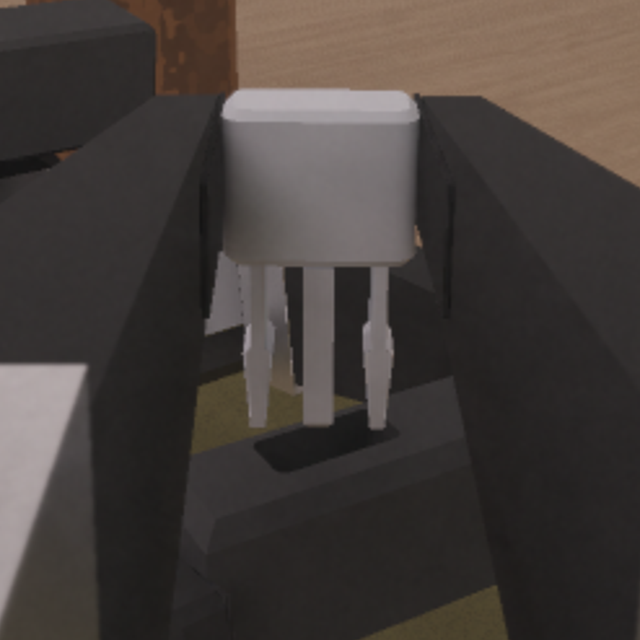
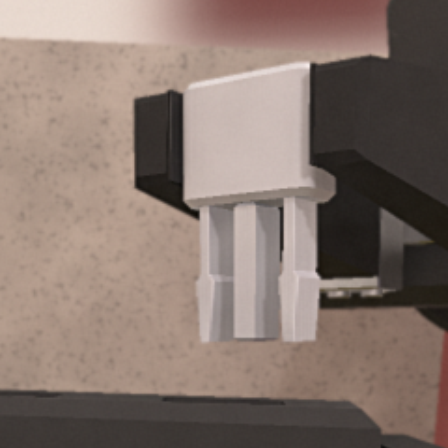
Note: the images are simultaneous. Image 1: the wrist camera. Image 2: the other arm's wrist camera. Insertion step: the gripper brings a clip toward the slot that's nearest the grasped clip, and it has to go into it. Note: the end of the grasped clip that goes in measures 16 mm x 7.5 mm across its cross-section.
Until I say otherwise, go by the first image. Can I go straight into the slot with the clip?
Not yet. Tilt the clip's tail end 2° left, pivoting on its tip. Turn it 29° counterclockwise, as seen from its tail end. Shift the clip 1 mm right and 8 mm away from the camera. Then guide it straight in.
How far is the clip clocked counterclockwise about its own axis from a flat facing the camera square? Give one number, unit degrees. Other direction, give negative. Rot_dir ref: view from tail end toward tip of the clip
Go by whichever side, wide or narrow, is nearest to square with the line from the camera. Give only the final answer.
0
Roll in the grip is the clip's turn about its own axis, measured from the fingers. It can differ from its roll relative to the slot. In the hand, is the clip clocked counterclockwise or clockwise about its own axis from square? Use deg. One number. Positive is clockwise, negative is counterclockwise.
+2
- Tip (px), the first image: (317, 411)
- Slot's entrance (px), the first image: (327, 439)
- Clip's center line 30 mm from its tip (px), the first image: (320, 151)
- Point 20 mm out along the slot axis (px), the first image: (322, 283)
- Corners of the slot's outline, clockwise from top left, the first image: (249, 443), (370, 406), (404, 435), (279, 475)
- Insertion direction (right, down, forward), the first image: [0.02, 0.95, 0.30]
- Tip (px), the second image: (257, 341)
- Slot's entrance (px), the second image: (222, 401)
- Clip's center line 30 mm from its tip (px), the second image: (258, 121)
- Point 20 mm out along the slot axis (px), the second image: (228, 252)
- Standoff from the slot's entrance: 8 mm
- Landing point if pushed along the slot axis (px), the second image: (254, 398)
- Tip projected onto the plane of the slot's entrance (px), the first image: (319, 475)
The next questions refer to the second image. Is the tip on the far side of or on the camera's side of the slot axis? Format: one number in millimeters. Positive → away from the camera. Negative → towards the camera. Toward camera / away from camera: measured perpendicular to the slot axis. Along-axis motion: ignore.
+6
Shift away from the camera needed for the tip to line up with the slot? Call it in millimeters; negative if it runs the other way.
-6
